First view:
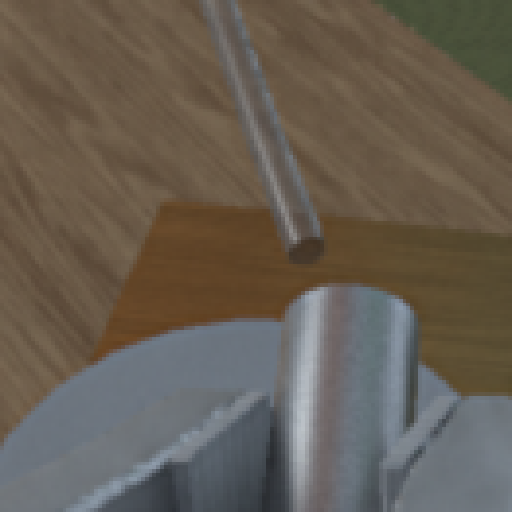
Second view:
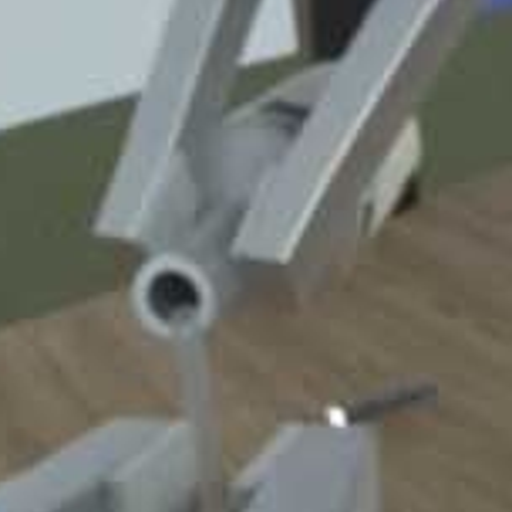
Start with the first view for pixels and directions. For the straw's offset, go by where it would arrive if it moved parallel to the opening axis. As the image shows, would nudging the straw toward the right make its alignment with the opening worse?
No
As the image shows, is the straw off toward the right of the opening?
No
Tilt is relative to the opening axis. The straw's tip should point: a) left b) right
a
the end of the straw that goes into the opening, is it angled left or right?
right
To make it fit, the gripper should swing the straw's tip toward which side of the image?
Left
